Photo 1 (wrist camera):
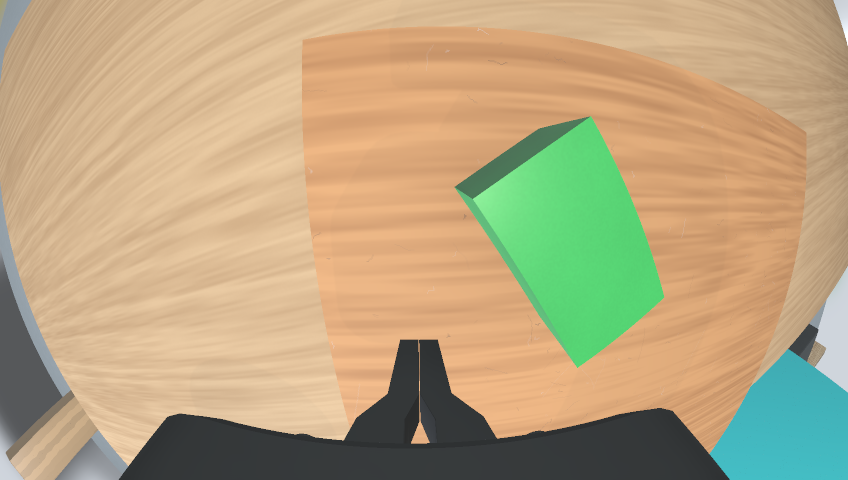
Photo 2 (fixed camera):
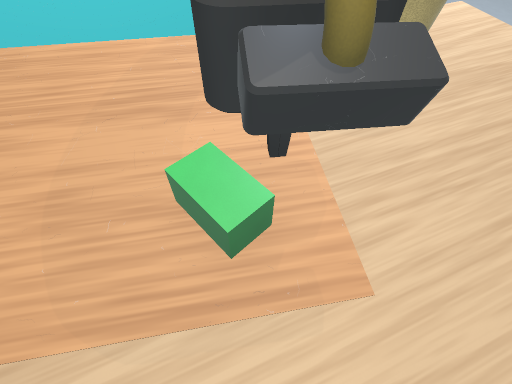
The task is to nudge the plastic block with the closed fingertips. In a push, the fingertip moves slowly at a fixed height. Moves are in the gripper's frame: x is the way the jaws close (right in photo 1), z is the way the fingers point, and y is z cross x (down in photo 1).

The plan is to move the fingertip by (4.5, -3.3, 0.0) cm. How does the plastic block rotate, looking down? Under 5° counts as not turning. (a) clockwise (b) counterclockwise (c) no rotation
b
